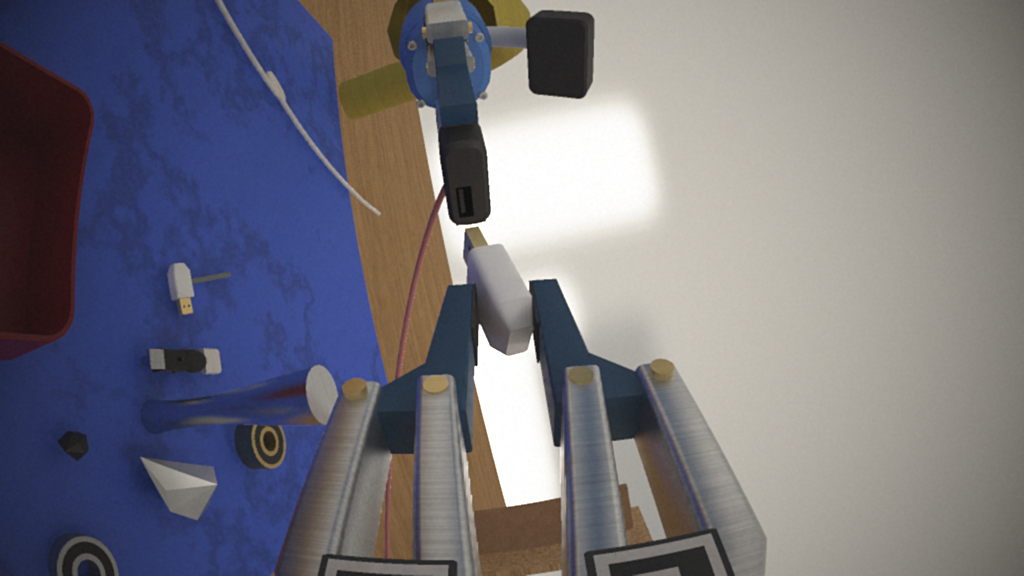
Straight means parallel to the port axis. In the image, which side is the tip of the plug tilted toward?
Left
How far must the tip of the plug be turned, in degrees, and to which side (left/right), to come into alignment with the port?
11.9 degrees, right
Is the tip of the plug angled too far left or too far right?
Too far left
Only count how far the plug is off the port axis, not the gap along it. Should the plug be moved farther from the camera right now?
No
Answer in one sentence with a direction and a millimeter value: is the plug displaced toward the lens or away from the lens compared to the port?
It is displaced 3 mm away from the lens.
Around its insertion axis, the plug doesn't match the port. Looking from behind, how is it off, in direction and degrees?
Clockwise by 8.5°
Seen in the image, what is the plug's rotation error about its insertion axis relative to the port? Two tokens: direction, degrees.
clockwise 8.5
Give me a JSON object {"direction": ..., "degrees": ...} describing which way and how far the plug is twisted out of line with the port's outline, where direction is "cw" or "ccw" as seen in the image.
{"direction": "cw", "degrees": 8.5}
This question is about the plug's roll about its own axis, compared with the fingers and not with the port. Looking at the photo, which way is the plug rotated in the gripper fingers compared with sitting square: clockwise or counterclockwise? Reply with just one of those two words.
clockwise
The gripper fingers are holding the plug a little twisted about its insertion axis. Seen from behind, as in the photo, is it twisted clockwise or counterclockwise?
Clockwise
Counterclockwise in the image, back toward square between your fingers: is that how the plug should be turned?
Yes
